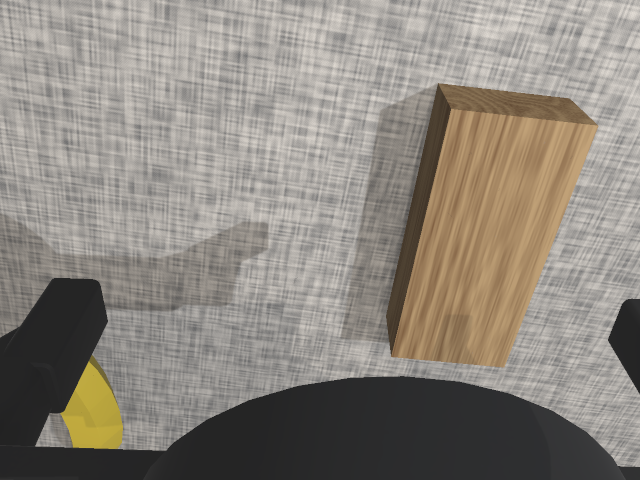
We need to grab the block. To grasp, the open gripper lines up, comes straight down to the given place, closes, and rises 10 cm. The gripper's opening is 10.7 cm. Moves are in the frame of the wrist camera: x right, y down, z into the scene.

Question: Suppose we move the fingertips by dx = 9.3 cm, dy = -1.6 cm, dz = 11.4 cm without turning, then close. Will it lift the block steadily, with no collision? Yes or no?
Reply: No

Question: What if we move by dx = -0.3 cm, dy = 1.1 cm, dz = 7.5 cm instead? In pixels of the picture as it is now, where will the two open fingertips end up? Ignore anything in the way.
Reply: [177, 311] and [493, 322]

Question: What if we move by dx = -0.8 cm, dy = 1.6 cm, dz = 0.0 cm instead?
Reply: [64, 377] and [573, 395]

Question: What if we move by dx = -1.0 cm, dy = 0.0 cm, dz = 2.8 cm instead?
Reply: [107, 290] and [522, 305]
